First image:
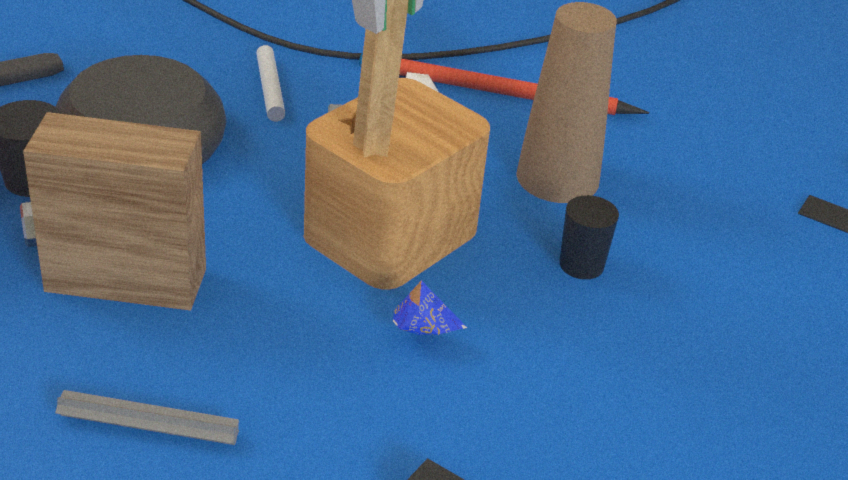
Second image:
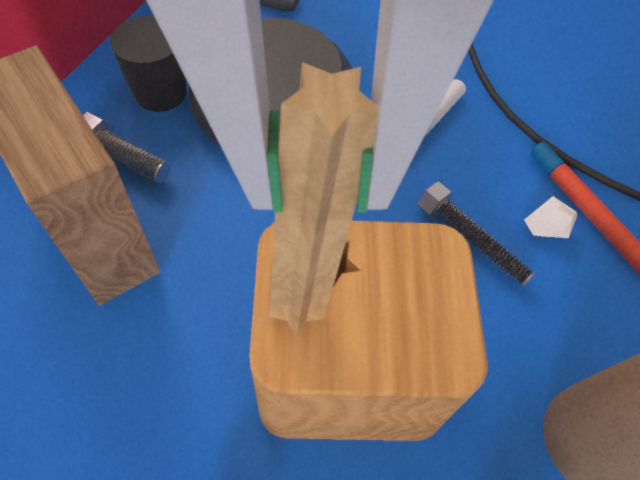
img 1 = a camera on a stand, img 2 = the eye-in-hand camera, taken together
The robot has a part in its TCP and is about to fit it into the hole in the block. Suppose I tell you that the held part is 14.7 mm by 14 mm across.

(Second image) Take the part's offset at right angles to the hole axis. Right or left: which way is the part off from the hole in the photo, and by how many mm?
Left, 8.7 mm
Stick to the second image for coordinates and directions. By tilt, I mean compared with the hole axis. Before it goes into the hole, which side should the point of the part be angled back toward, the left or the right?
It should be angled back toward the right.
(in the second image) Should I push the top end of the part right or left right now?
Left
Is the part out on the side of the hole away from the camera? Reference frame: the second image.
No
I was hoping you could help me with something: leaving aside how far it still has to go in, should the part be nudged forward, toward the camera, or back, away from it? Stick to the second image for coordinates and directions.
back
